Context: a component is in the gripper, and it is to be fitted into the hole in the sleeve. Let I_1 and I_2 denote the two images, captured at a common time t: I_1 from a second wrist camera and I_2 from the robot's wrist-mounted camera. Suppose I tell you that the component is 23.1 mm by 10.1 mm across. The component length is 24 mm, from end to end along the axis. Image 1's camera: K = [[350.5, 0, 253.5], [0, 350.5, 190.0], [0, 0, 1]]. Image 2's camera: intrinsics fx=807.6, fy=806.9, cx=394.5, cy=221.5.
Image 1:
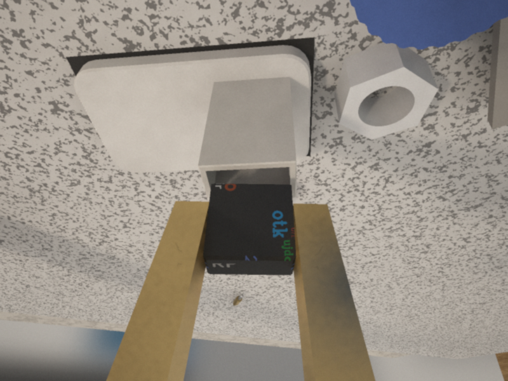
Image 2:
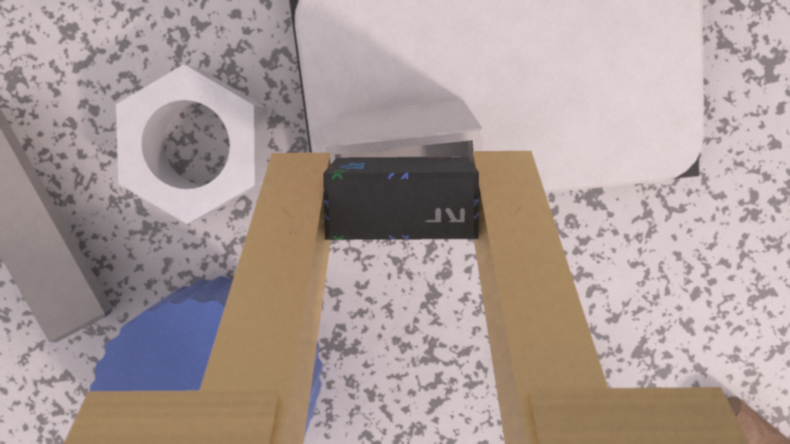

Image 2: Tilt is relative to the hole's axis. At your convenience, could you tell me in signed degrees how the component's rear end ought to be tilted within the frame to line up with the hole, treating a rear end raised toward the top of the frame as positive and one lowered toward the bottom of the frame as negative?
-4°

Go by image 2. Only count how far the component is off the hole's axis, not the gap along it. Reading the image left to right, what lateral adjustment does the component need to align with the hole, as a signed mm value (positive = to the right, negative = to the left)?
+0.8 mm

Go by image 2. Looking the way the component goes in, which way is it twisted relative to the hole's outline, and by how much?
Clockwise, 5°

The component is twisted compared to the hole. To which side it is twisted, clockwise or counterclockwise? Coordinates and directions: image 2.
Clockwise
